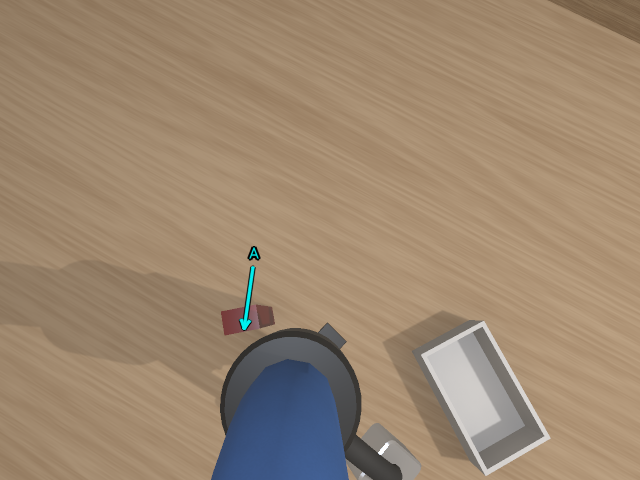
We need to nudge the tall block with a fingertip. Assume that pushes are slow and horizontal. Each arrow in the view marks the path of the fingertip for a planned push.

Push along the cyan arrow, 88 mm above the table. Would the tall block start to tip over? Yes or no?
Yes
